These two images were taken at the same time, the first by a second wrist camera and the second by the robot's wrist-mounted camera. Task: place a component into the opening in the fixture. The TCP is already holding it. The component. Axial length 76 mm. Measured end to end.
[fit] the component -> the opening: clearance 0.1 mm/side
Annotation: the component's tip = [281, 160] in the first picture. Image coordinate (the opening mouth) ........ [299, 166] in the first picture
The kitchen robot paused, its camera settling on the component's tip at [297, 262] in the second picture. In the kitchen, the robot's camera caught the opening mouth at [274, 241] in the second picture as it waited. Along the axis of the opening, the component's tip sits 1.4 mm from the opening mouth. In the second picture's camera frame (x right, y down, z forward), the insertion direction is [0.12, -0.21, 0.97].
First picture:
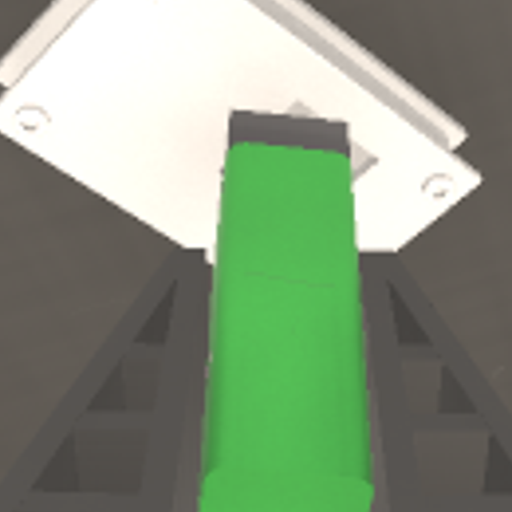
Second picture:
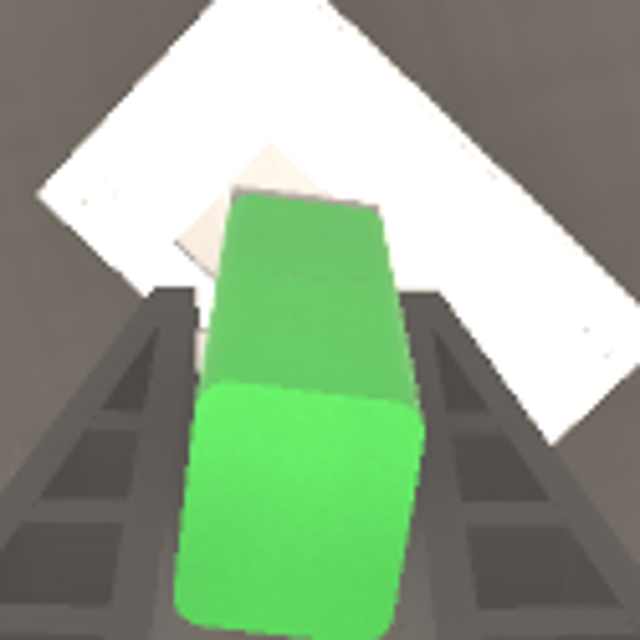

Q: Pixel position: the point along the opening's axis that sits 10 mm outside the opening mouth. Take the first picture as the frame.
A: [305, 205]
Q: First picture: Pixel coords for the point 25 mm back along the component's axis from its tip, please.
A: [281, 258]
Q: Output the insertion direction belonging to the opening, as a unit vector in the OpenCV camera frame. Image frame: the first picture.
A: [-0.06, -0.65, 0.76]
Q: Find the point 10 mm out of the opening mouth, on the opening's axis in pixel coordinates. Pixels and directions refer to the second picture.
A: [266, 258]
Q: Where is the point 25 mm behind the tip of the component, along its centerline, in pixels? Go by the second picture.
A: [296, 324]
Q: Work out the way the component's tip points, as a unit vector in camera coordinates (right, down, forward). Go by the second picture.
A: [0.03, -0.27, 0.96]
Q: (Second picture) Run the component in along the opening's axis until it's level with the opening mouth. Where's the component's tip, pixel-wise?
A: [298, 260]
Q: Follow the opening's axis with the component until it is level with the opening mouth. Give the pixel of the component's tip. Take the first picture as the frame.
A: [281, 155]
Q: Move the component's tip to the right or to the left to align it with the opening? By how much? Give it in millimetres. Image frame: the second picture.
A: 3 mm left
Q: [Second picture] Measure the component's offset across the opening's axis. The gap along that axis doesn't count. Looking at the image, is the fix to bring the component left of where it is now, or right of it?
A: The fix is to bring it left.
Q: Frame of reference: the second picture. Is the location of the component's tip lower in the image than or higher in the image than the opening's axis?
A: lower
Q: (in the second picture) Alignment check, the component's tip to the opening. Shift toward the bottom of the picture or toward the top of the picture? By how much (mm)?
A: 2 mm up
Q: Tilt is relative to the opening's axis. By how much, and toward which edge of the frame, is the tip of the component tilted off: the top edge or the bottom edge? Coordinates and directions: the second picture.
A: 3° toward the top edge
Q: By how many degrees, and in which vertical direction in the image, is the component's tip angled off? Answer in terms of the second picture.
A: 3° up
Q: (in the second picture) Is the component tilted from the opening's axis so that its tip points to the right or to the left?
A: left
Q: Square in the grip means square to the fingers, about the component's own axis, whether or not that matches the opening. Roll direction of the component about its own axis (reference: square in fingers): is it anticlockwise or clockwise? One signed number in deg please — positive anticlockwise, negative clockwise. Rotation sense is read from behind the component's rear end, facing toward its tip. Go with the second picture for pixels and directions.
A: -7
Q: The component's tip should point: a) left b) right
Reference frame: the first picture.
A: a
